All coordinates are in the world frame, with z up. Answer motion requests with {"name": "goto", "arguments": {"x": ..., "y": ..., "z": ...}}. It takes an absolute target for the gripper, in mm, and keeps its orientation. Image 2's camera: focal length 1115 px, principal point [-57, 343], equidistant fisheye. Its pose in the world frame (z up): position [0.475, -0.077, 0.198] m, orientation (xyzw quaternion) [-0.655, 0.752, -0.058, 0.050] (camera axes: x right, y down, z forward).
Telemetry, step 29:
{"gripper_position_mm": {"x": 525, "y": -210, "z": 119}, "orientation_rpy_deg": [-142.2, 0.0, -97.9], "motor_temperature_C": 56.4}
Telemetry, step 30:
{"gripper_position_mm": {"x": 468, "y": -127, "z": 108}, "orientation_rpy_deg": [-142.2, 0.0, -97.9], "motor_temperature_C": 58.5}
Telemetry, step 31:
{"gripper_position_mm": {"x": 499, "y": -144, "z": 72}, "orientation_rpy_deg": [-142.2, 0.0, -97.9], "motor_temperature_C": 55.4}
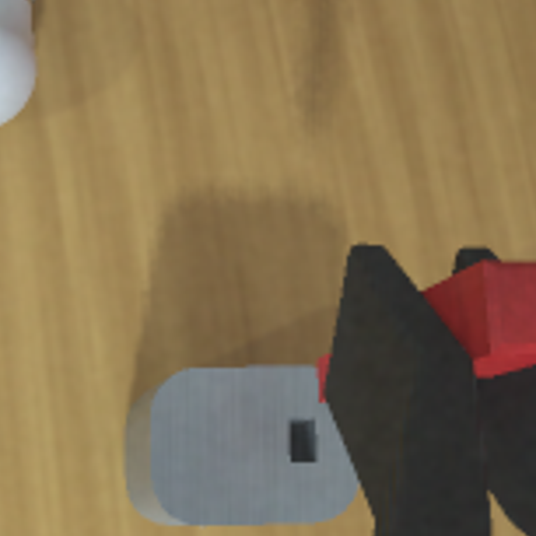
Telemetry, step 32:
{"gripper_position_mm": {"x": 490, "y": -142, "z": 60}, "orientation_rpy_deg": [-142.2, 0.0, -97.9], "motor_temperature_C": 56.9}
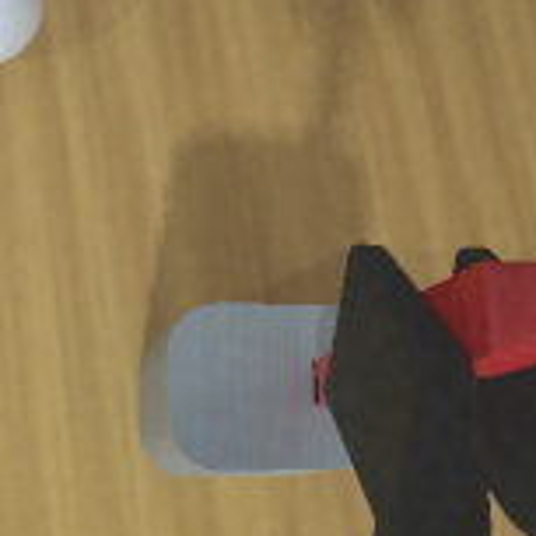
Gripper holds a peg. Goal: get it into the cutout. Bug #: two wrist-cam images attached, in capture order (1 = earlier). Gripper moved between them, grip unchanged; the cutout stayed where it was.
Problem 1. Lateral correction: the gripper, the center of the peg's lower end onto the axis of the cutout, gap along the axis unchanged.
{"name": "goto", "arguments": {"x": 490, "y": -142, "z": 60}}

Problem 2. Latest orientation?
[-142.2, 0.0, -97.9]

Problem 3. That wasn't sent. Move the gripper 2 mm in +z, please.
{"name": "goto", "arguments": {"x": 490, "y": -142, "z": 62}}

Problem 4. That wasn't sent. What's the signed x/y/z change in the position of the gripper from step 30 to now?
{"x": 22, "y": -15, "z": -48}
